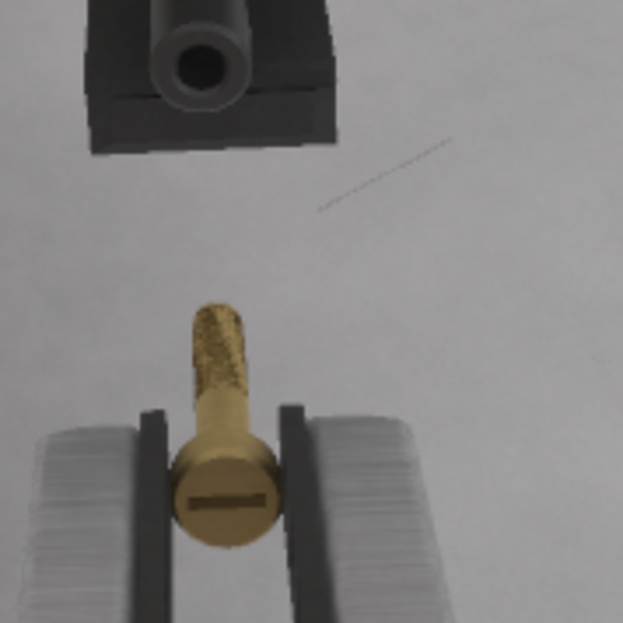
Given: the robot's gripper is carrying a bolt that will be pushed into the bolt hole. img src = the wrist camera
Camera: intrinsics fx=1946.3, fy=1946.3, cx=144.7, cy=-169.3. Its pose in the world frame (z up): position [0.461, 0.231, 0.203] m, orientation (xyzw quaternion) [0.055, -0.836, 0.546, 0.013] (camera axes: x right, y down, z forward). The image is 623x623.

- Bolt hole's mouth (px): [201, 70]

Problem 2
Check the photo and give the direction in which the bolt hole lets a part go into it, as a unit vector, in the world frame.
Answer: [0.07, -1.00, -0.02]
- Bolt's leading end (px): [217, 323]
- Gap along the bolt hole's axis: 18.0 mm

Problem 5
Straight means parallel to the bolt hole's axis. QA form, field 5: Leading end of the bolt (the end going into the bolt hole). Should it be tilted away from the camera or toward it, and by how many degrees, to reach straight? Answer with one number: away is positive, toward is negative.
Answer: -8°

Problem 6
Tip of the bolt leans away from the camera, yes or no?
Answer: Yes

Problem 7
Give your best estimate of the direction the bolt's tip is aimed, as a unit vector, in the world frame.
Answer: [0.05, -0.99, -0.16]
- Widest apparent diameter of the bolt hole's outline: 51 px
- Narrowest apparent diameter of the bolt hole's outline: 44 px

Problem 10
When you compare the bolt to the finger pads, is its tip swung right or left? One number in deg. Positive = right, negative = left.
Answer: 0

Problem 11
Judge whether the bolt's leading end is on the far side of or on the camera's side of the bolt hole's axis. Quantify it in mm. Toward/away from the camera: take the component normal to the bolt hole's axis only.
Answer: Far side, 6.6 mm
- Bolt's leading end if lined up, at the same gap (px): [208, 228]
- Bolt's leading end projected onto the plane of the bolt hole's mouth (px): [209, 157]
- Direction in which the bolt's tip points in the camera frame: [0.01, -0.25, 0.97]
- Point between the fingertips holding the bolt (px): [224, 457]
